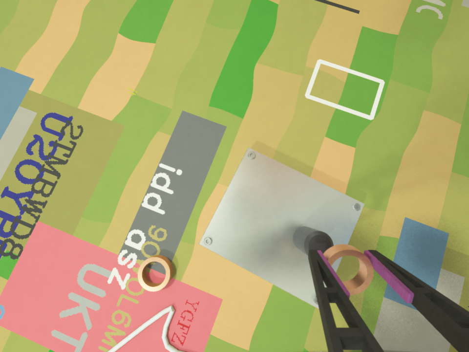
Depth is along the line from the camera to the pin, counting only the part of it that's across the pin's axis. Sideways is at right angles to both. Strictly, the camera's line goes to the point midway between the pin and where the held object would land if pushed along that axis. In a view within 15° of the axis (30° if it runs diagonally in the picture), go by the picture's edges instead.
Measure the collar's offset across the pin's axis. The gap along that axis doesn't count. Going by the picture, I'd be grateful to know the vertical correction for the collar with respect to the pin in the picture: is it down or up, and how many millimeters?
Up, 3.4 mm
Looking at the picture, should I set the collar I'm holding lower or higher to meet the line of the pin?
higher
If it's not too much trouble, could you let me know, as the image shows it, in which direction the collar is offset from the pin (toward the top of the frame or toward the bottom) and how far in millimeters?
Toward the bottom of the frame, 3.4 mm
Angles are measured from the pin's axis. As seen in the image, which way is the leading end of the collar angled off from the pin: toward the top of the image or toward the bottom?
top
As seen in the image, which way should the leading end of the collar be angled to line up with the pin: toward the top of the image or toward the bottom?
bottom
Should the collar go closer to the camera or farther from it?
Closer
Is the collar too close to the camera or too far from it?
Too far
